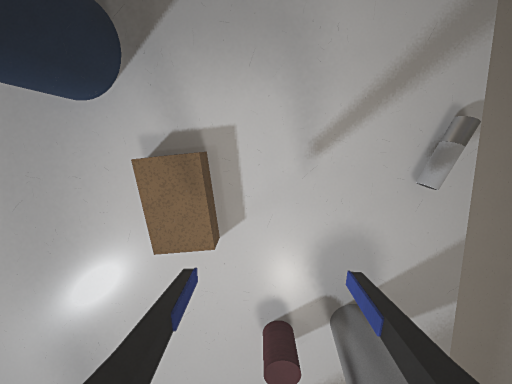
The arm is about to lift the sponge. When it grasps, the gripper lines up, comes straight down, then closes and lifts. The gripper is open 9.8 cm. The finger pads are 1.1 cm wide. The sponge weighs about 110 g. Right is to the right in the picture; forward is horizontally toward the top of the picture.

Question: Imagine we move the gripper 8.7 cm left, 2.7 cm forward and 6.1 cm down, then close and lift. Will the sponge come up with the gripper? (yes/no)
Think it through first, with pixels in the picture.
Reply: Open fingertips: (122, 207) and (227, 208)
Their height above the table: 2.2 cm
Way in: clear.
The fingers overlap it by 0.3 cm from their tips.
Width at the pads: 6.0 cm
Once gripped, the pads press on it about 5° from head-on.
Weight: about 110 g
Center of mass: (180, 202), 0.2 cm horizontally from the middle of where it's gripped
The pads can hold that.
Answer: yes

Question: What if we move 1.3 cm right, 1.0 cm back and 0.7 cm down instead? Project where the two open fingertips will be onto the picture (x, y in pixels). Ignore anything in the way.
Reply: (219, 280) and (358, 283)
